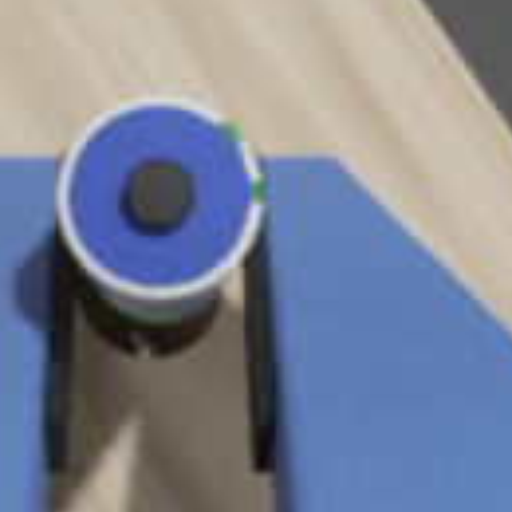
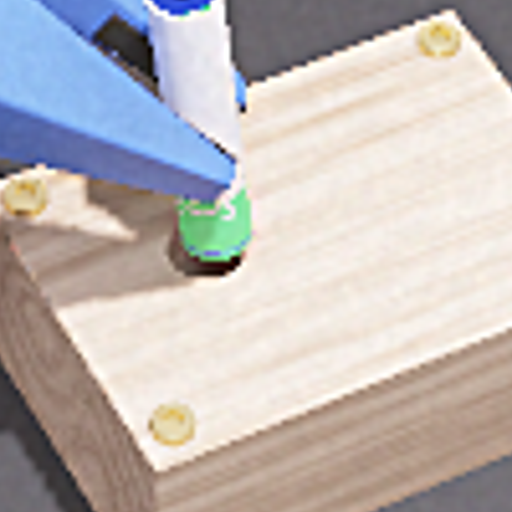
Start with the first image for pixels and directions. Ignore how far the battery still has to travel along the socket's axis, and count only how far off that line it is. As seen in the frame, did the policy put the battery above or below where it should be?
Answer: Above
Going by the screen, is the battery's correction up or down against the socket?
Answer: The correction is down on the screen.
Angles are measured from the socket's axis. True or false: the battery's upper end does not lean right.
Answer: true
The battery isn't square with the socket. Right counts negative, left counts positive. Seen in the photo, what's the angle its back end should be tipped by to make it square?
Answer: -9°
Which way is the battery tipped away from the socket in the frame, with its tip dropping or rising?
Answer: rising
